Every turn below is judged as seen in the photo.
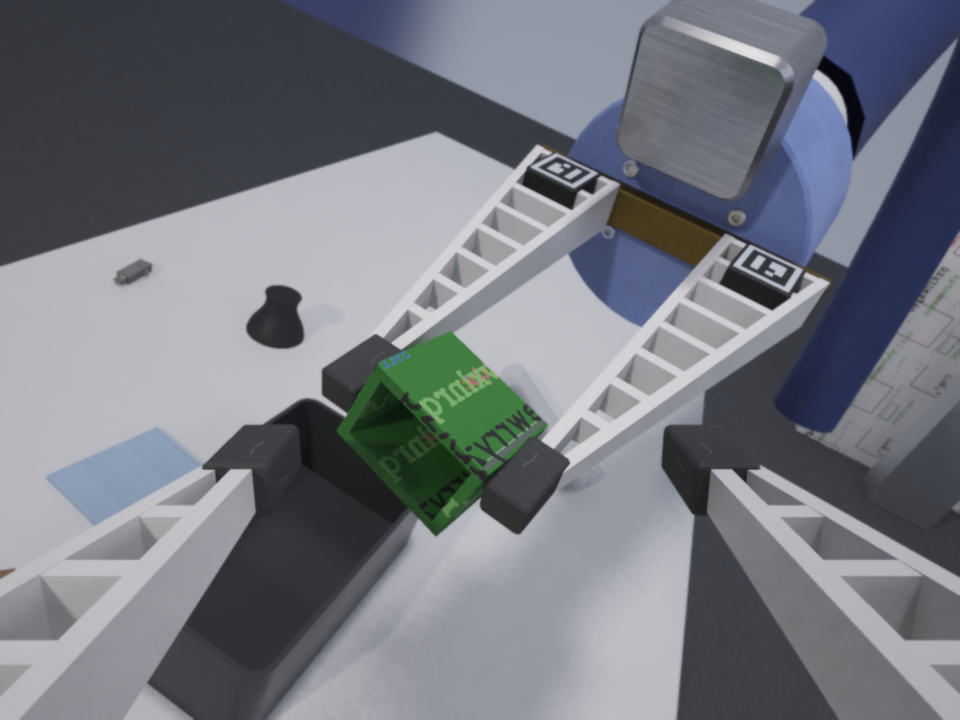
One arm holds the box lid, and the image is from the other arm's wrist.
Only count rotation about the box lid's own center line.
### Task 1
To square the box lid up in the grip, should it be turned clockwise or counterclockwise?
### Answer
Counterclockwise
